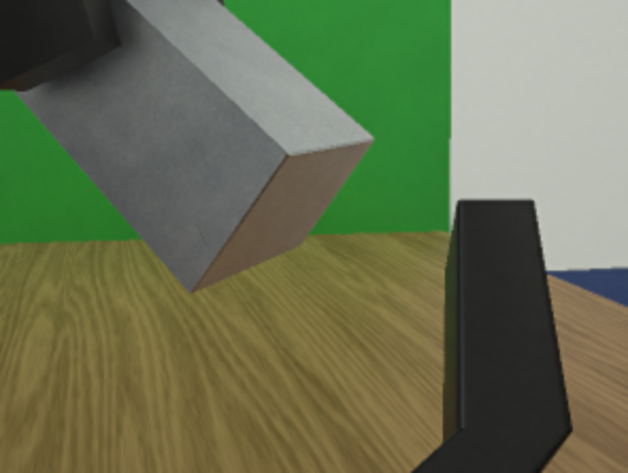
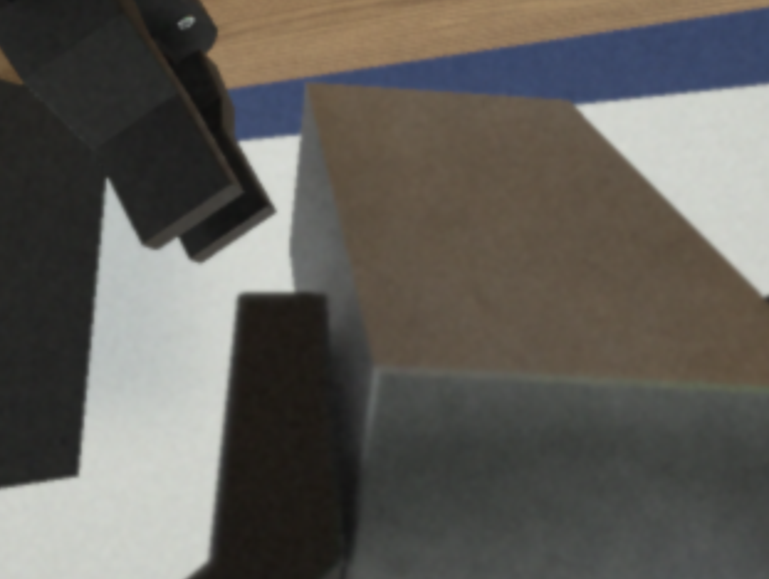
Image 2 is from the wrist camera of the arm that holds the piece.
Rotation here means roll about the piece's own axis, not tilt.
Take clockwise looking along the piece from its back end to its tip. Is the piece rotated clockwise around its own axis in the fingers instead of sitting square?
yes
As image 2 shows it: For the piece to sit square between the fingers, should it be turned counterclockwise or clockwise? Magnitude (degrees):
counterclockwise, 5°
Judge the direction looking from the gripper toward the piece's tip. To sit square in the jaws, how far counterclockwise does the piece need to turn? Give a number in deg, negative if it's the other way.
5
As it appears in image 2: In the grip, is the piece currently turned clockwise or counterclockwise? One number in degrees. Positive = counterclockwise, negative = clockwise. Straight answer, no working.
-5
